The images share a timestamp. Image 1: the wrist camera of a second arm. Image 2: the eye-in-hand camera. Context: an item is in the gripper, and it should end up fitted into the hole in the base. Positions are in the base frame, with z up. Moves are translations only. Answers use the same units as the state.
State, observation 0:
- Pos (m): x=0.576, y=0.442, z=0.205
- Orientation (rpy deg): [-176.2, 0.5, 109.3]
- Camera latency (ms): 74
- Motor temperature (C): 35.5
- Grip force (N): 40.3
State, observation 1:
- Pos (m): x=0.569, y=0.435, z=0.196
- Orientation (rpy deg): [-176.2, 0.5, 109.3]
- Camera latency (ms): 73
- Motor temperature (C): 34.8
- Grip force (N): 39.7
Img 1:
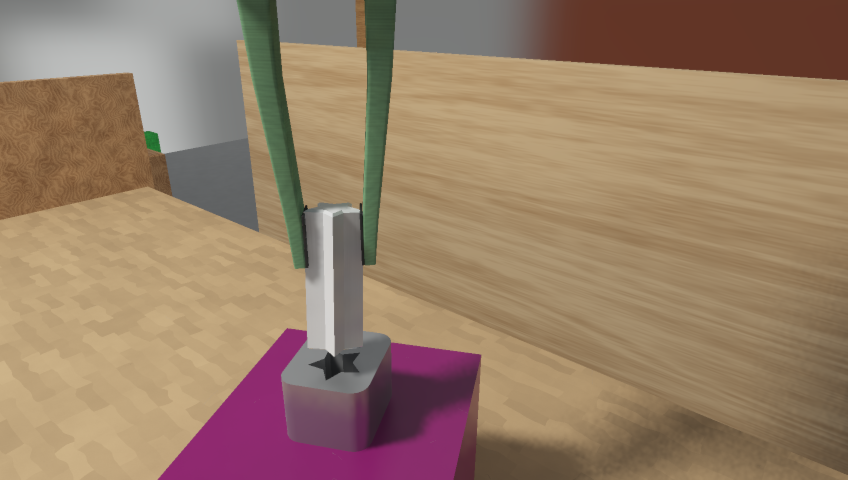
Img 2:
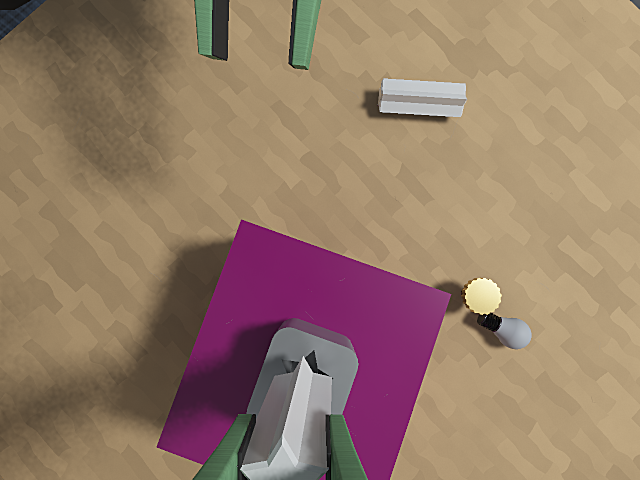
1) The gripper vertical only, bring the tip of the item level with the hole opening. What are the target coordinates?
x=0.569, y=0.435, z=0.185
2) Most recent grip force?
39.7 N
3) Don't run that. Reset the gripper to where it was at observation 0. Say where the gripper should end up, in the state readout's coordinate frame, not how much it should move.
x=0.576, y=0.442, z=0.205
